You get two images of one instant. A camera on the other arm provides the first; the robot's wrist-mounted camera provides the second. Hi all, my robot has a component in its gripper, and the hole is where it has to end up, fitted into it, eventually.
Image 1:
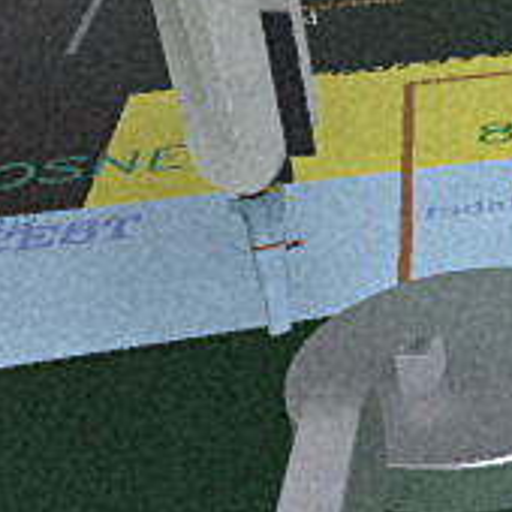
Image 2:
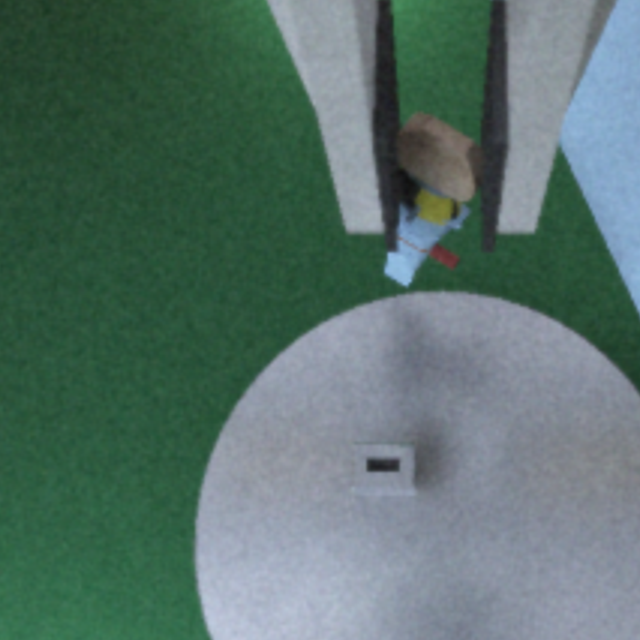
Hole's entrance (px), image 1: (417, 343)
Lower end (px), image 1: (280, 332)
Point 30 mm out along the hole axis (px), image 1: (393, 196)
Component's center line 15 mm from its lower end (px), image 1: (269, 256)
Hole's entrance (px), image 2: (383, 464)
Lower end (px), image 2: (397, 276)
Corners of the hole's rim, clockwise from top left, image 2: (366, 457), (400, 457), (400, 471), (366, 471)
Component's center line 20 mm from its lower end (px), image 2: (416, 223)
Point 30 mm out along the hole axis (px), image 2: (369, 417)
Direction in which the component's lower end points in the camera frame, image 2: [-0.15, 0.39, 0.91]
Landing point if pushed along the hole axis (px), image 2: (397, 278)
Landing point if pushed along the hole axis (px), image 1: (280, 335)
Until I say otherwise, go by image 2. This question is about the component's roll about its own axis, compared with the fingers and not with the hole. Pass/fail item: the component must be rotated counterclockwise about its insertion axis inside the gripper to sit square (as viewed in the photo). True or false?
True
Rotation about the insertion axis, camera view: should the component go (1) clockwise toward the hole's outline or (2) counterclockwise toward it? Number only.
2
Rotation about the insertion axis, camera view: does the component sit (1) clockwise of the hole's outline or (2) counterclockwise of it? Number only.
1
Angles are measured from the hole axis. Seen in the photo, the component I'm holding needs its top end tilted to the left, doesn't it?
Yes
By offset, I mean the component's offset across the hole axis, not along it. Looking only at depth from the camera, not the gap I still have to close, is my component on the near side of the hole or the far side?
It's on the far side.
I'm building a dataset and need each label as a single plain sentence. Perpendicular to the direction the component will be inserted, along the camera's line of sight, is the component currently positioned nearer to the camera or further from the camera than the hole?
It is positioned further from the camera.
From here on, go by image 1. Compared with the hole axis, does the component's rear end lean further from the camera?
Yes
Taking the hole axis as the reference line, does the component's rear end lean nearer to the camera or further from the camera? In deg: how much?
9 deg further
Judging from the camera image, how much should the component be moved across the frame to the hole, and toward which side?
24 mm toward the right
